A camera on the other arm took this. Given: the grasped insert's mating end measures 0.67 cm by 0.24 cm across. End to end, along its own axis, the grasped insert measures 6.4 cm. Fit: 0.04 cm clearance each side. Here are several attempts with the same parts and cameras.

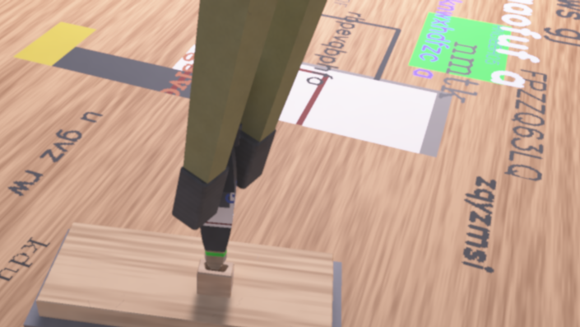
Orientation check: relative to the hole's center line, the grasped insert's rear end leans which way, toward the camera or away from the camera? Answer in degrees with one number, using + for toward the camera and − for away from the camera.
-6
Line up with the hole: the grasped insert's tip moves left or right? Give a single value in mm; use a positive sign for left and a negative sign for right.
0
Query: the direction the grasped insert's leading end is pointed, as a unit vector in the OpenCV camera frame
[-0.04, 0.80, 0.59]

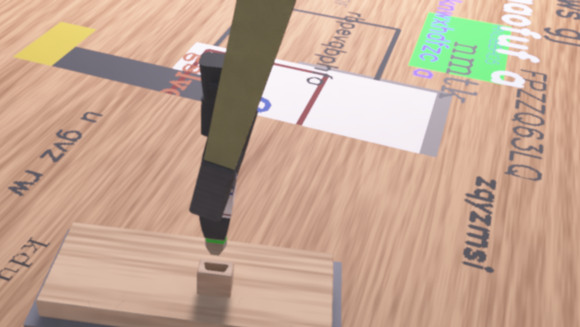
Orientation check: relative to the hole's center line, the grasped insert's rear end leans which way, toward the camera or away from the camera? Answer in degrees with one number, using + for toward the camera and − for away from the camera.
0
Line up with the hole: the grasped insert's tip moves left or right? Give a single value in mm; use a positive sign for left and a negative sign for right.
0
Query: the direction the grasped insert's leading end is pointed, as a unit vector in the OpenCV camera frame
[-0.03, 0.74, 0.68]

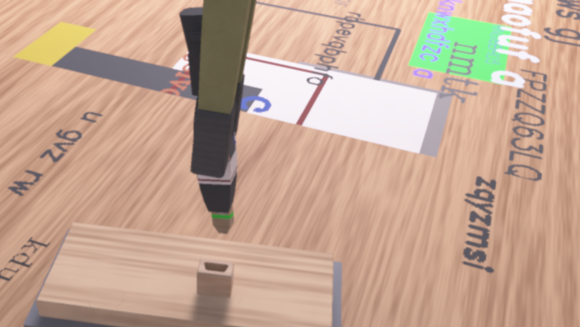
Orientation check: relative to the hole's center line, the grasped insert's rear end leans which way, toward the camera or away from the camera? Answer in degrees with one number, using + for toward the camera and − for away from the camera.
-9
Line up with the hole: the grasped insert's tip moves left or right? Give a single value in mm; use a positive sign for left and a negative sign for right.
2
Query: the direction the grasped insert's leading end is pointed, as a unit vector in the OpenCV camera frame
[0.09, 0.83, 0.55]

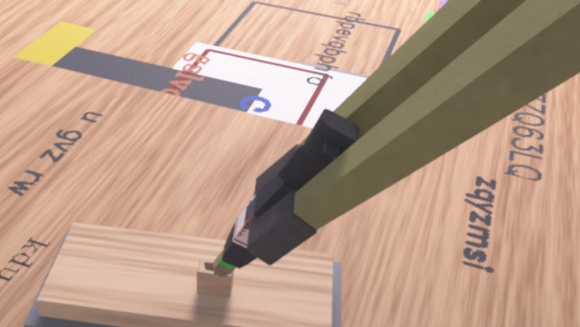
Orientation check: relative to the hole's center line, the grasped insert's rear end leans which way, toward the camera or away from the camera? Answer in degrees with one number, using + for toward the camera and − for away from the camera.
5
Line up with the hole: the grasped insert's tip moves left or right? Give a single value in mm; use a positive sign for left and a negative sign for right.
1
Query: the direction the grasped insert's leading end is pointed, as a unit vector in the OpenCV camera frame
[-0.46, 0.59, 0.66]

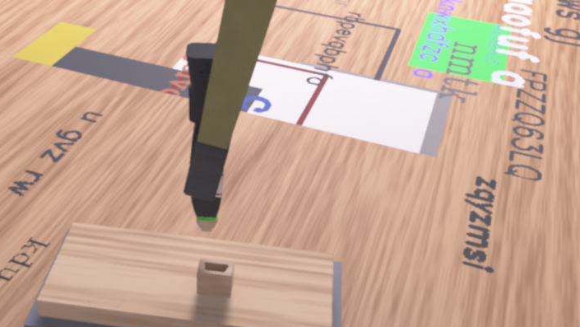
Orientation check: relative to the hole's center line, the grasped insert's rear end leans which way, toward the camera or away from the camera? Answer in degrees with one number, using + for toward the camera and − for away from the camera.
4
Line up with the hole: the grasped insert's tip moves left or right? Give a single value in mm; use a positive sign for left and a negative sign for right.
-3
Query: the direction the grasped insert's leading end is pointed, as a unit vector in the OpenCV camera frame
[-0.02, 0.68, 0.73]

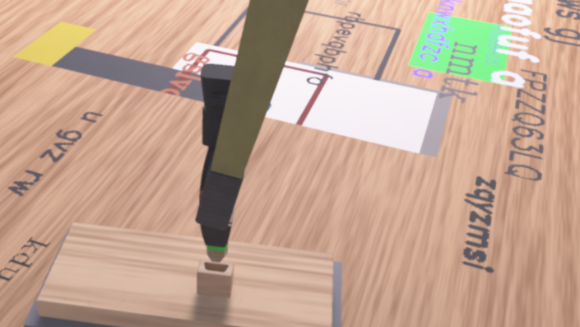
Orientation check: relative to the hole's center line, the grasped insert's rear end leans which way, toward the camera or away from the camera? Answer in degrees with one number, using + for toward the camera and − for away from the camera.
0
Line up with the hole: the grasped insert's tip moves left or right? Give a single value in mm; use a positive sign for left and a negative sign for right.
0
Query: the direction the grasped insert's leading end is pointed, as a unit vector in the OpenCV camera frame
[-0.03, 0.73, 0.68]
